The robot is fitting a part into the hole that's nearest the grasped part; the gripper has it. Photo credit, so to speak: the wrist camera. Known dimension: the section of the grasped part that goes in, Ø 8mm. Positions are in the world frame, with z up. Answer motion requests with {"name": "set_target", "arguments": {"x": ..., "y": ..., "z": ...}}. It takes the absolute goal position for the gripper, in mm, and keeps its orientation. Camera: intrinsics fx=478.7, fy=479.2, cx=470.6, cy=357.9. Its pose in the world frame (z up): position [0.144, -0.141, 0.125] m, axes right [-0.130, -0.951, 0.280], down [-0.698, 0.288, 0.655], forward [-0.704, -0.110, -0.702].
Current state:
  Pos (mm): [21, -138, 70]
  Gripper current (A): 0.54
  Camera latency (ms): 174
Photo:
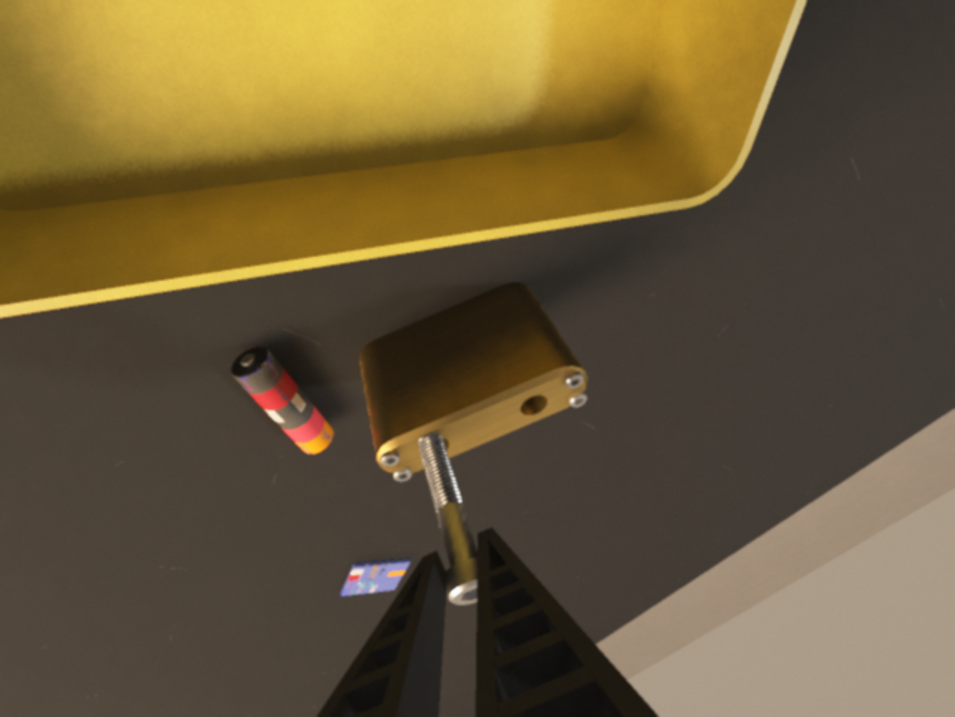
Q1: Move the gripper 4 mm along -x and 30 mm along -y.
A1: {"name": "set_target", "arguments": {"x": 17, "y": -168, "z": 70}}

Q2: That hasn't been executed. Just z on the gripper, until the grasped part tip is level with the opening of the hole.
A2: {"name": "set_target", "arguments": {"x": 21, "y": -138, "z": 70}}
